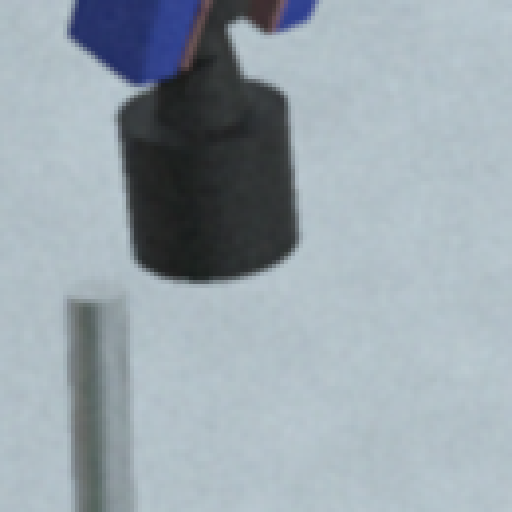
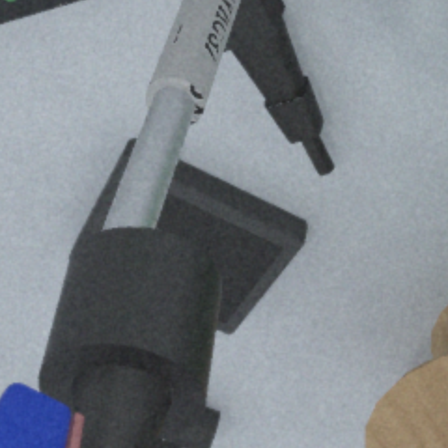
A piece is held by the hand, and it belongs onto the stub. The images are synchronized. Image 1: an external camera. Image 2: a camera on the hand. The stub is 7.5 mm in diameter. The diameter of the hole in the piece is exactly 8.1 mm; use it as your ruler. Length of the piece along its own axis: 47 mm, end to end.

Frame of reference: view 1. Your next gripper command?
Tilt the piece's rear end 4° right and 4° farther from the camera, pivoting on its leading end. Move the piece 14.1 mm left and 12.1 mm farther from the camera. Then guide it straight on.
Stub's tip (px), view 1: (96, 289)
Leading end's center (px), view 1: (216, 245)
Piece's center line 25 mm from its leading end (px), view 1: (196, 52)
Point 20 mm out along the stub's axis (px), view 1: (90, 134)
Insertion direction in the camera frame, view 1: [-0.06, 0.94, 0.34]
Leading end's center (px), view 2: (145, 278)
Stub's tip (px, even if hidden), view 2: (104, 296)
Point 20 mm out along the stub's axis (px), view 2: (64, 406)
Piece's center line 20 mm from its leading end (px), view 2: (118, 411)
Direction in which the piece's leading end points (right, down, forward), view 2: [0.13, -0.77, 0.63]
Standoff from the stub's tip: 10.1 mm
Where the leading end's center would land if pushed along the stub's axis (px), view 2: (163, 223)
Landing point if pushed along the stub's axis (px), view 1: (218, 324)
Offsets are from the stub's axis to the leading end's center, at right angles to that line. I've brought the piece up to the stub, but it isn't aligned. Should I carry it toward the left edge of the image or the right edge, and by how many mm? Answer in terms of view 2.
The left edge, 4.4 mm
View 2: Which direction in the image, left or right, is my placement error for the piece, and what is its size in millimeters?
Right, 4.4 mm
